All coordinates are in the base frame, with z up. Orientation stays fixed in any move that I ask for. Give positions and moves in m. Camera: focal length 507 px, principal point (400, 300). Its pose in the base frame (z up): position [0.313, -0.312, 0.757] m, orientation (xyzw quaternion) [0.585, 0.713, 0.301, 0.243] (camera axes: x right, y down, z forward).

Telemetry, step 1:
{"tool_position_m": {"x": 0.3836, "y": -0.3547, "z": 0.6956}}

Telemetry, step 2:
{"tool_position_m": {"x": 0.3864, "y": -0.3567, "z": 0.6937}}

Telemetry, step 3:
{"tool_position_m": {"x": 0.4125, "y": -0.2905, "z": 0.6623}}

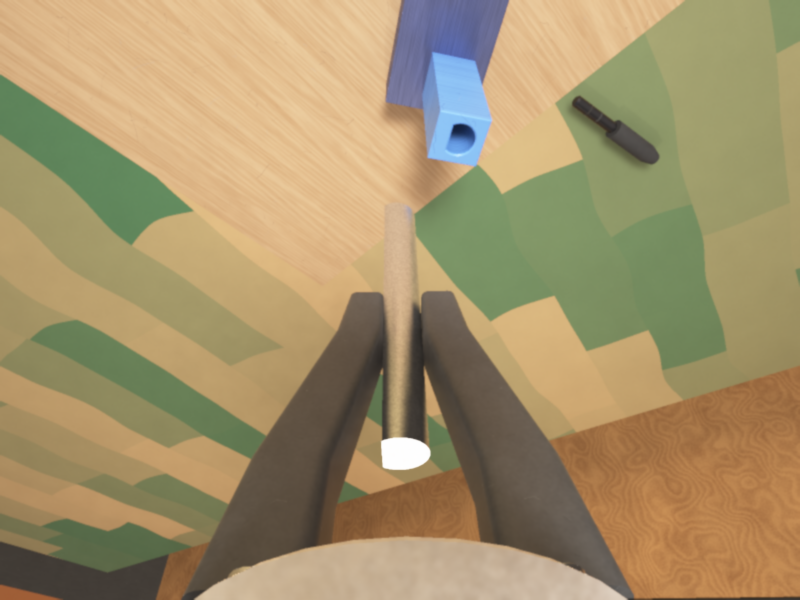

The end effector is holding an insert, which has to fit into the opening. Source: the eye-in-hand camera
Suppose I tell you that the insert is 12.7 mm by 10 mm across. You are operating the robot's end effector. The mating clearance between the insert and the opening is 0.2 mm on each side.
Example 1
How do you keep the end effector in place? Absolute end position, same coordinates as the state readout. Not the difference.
{"x": 0.4125, "y": -0.2905, "z": 0.6623}
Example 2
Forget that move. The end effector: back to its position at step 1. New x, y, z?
{"x": 0.3836, "y": -0.3547, "z": 0.6956}
